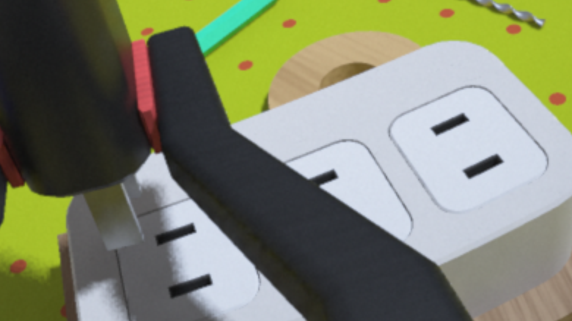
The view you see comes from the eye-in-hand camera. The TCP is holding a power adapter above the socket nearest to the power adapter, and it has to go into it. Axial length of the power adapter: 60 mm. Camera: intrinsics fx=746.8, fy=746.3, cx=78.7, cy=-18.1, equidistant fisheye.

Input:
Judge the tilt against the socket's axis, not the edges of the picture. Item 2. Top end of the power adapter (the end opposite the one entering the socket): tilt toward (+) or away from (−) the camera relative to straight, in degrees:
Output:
-7°
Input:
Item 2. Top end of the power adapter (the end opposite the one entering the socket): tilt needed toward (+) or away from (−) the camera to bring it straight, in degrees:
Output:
7°
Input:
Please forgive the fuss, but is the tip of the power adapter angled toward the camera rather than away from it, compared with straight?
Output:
Yes
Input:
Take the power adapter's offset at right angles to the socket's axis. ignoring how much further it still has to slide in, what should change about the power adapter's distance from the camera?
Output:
make it closer
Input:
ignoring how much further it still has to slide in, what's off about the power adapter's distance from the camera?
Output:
it's too far
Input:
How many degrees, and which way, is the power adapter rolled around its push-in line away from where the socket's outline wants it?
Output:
6° clockwise.
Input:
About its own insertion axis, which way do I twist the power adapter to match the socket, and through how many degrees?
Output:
Counterclockwise, through 6 degrees.
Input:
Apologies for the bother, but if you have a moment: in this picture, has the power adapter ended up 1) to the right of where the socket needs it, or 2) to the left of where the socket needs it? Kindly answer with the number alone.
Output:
2
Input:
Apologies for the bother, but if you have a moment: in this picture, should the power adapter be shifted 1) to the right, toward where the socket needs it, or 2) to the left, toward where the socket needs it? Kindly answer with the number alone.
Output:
1
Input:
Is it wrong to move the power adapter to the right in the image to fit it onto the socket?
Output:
No
